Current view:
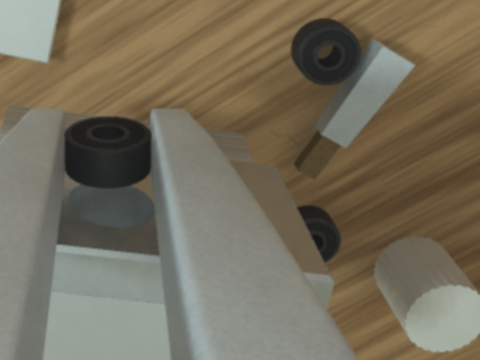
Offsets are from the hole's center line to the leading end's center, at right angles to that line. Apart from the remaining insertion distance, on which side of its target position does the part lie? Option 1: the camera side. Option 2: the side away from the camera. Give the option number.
2

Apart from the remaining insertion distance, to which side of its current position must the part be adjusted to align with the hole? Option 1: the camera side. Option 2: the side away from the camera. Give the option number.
1

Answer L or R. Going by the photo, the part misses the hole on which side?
L

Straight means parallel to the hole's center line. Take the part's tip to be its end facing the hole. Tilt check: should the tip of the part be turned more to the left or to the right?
left

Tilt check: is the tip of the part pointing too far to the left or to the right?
right
